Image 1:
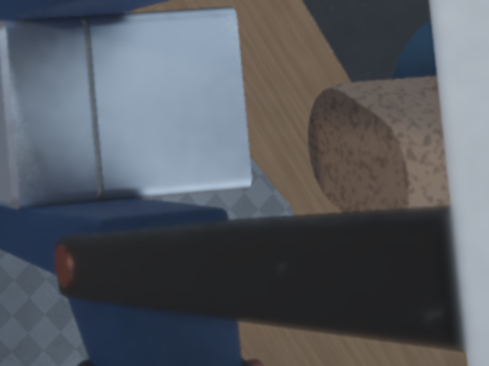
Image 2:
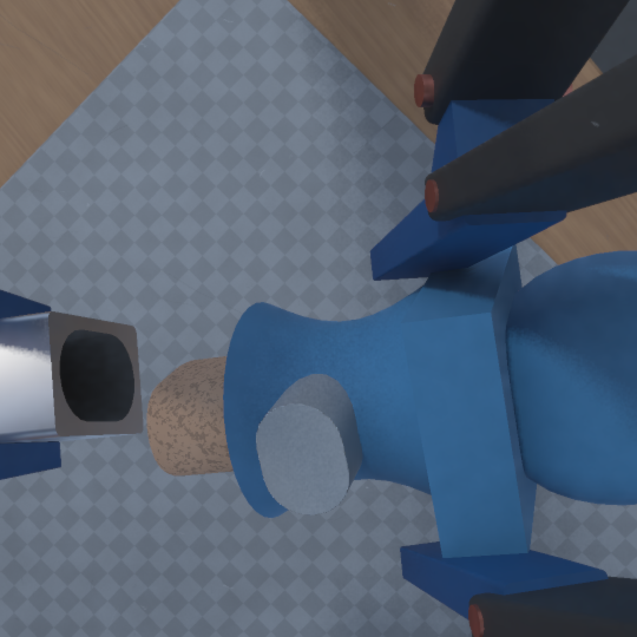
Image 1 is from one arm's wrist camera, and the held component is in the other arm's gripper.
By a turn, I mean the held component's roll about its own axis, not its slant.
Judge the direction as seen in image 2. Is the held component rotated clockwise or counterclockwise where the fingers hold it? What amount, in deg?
Counterclockwise, 20 degrees

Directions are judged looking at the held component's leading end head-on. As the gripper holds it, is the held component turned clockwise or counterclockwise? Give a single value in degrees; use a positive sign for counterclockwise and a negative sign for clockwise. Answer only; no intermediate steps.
-20

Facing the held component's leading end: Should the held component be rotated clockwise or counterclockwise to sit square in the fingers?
Counterclockwise
